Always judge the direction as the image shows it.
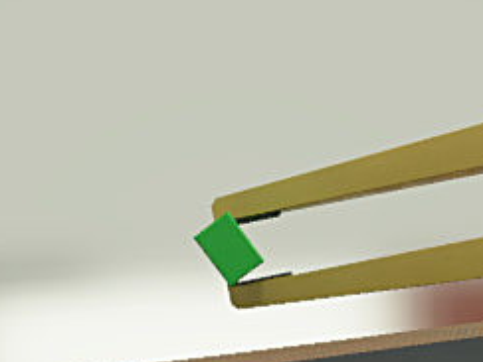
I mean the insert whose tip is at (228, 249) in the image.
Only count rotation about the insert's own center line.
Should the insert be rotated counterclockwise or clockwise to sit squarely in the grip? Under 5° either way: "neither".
Clockwise
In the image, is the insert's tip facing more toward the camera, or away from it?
Toward
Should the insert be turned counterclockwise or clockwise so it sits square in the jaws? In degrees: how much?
25.5° clockwise
